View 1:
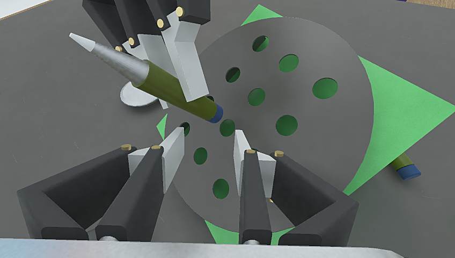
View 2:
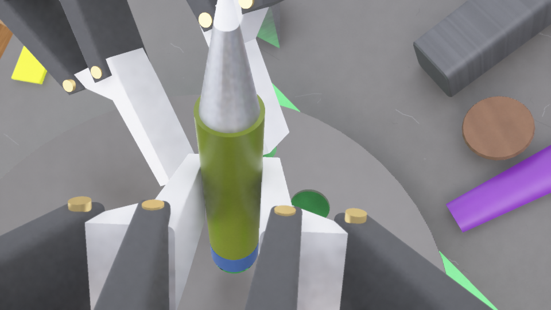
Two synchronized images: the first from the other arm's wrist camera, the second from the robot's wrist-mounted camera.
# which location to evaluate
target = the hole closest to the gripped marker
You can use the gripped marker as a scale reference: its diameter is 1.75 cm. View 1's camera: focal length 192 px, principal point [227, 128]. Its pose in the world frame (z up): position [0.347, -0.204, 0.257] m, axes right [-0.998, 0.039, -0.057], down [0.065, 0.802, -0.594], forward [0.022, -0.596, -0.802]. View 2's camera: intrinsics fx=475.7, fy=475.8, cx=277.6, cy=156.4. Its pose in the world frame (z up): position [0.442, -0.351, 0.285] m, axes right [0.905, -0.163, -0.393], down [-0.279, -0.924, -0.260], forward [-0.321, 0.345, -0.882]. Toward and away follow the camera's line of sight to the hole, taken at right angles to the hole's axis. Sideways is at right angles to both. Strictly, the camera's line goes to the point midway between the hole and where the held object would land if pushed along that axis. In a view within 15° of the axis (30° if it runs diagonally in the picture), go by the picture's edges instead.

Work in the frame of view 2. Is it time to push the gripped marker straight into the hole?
Not yet. Move the gripped marker 8 mm to the far side. Then push it straight in.
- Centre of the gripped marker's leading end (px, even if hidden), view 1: [215, 114]
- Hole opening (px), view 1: [227, 127]
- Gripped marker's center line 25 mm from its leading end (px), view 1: [198, 104]
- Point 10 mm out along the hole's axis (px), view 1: [221, 125]
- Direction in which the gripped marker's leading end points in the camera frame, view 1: [0.51, 0.24, 0.83]
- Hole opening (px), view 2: [234, 253]
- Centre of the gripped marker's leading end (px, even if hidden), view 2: [234, 251]
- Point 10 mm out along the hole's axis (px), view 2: [234, 242]
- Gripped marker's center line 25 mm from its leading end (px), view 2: [233, 217]
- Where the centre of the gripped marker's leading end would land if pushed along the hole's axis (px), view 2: [235, 271]
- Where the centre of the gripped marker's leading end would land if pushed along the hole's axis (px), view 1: [226, 120]
